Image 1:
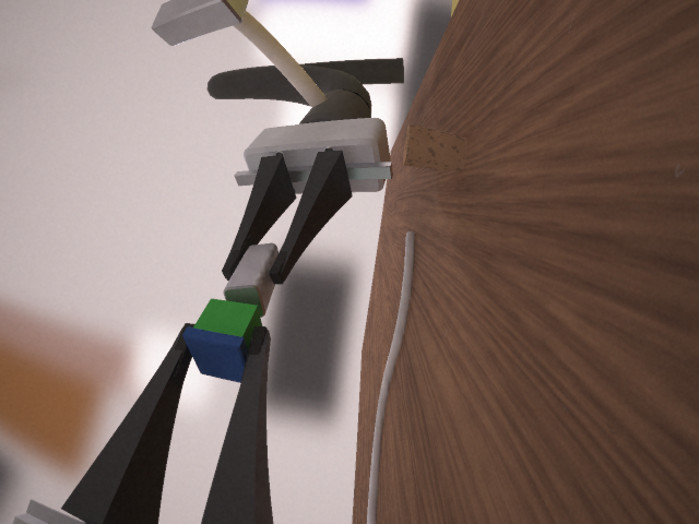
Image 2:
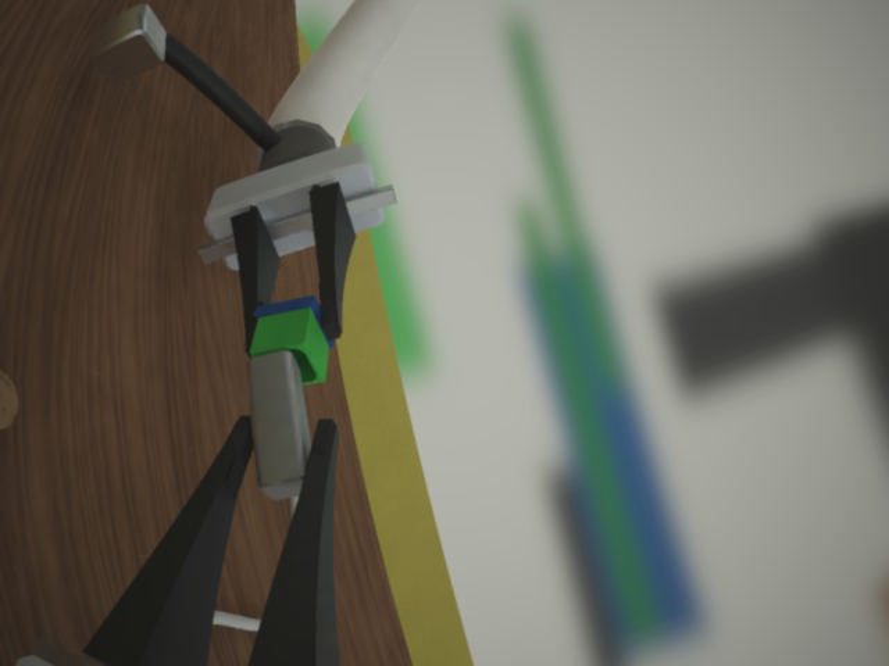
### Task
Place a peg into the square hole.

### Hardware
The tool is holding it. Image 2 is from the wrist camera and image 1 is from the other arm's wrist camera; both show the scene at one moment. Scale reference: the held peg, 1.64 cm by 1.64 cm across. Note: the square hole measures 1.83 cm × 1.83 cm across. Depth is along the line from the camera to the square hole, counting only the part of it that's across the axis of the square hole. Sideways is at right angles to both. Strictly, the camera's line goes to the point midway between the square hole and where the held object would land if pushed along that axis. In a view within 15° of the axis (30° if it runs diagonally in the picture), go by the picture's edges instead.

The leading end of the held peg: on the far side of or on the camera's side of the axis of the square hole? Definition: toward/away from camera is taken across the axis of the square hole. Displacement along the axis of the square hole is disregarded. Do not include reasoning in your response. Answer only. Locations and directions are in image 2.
camera's side
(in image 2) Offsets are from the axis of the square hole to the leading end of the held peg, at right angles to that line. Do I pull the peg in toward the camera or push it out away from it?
Push it out away from the camera, 4.3 mm.
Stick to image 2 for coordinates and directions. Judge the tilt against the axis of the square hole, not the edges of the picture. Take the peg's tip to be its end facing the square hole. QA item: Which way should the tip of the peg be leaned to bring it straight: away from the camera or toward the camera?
The tip should be leaned 5° away from the camera.
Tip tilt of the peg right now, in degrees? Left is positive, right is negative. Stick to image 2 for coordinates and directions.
+14°
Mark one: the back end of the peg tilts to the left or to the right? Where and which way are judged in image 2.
right
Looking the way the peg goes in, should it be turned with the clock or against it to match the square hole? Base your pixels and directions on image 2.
Against it
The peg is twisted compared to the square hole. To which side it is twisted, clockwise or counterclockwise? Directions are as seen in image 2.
Clockwise
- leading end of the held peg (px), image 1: (243, 303)
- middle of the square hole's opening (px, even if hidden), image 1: (239, 319)
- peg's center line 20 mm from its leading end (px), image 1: (254, 280)
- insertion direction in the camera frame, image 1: [-0.16, 0.60, -0.78]
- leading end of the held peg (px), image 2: (274, 365)
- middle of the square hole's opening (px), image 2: (287, 368)
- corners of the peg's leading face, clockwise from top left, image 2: (247, 358), (288, 349), (299, 371), (260, 380)
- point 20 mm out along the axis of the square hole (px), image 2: (280, 413)
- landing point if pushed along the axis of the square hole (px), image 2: (275, 357)
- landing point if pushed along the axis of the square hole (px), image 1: (240, 309)
